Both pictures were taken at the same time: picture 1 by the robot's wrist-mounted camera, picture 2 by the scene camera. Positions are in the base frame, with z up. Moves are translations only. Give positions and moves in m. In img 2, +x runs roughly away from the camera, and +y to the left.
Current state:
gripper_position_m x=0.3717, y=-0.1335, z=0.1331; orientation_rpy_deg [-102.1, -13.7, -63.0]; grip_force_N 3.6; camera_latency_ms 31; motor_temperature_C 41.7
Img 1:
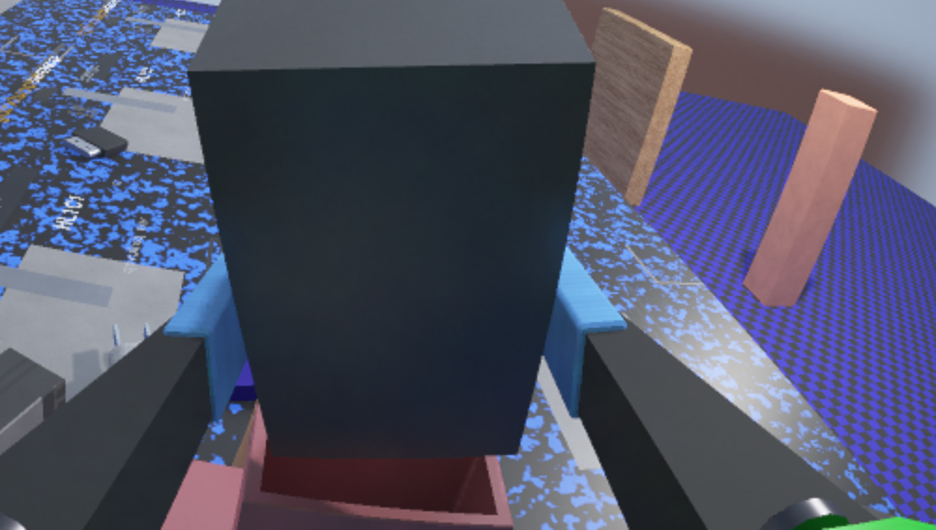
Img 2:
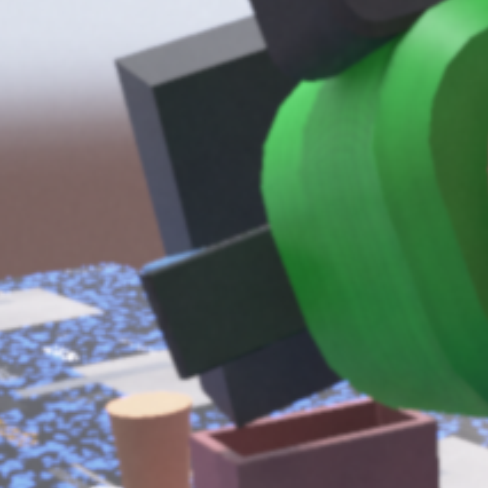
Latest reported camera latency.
31 ms
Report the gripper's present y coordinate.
-0.1335
